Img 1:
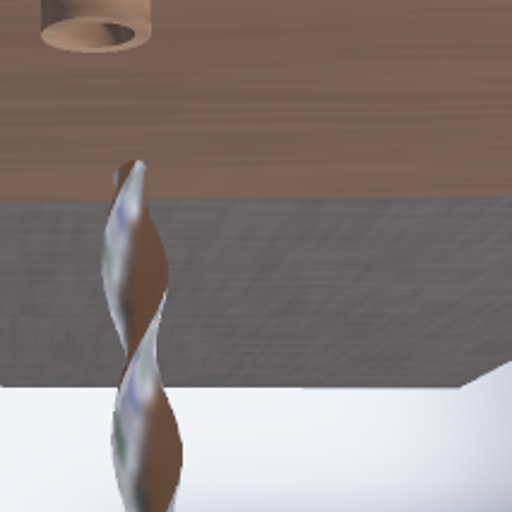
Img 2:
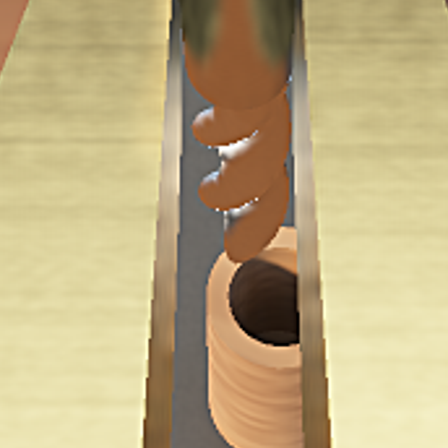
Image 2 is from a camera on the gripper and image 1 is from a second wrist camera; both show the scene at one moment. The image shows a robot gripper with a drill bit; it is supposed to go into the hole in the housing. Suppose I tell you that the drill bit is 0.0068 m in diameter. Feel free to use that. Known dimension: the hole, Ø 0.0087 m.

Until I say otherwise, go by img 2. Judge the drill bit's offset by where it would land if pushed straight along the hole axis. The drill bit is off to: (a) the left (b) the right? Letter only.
a

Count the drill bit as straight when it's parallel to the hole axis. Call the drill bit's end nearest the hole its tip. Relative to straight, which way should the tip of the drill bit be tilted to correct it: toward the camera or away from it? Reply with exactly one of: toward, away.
toward

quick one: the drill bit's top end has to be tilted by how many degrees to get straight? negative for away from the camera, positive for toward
-10°

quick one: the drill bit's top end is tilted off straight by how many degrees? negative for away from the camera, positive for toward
+10°
